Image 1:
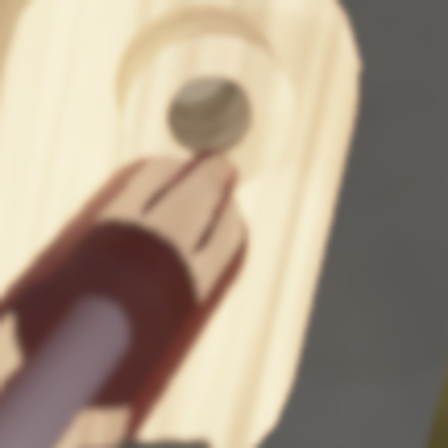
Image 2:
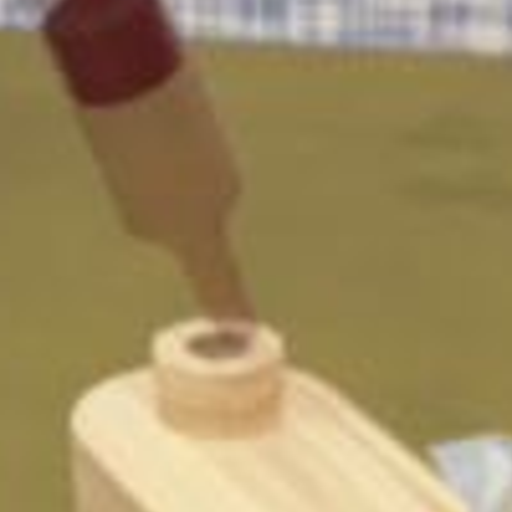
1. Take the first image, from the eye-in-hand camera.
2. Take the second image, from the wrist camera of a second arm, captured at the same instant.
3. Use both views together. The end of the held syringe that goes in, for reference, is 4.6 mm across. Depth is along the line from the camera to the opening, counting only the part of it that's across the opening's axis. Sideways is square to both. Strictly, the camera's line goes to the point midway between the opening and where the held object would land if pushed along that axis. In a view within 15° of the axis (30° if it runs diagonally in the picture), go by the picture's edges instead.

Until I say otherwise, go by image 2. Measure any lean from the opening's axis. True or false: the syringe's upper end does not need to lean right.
false
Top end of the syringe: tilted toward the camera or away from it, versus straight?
Toward
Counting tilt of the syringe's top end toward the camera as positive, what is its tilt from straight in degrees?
7°
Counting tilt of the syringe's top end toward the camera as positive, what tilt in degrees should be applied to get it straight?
-7°
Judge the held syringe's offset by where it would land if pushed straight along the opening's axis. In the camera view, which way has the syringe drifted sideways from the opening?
To the right
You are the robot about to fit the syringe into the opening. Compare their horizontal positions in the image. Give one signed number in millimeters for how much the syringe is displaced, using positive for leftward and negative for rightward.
-1.9 mm
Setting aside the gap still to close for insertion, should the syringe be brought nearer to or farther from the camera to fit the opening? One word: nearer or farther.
farther
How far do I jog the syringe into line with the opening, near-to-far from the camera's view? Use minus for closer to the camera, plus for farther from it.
+2.8 mm
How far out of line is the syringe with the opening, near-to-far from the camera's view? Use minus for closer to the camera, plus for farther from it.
-2.8 mm
